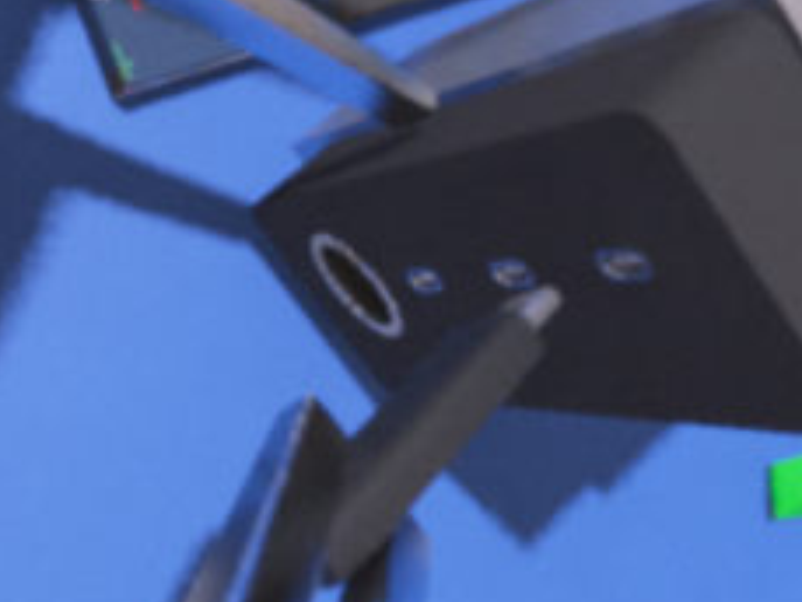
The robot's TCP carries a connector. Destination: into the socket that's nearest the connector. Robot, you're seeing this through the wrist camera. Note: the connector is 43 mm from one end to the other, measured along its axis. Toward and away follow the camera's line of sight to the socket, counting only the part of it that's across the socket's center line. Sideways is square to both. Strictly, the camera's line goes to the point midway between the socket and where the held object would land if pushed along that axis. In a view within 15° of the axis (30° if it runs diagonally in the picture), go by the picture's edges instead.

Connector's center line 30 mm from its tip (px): [374, 477]
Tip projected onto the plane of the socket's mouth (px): [607, 233]
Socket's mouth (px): [623, 264]
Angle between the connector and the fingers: 37°
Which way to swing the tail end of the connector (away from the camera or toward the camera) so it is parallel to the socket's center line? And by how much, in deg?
Away, 18°
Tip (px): [533, 301]
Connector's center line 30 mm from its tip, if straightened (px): [334, 485]
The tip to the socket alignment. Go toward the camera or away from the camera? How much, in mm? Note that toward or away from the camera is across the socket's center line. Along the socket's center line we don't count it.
Away, 2.5 mm
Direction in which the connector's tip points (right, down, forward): [0.52, -0.55, 0.66]
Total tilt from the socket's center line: 18°
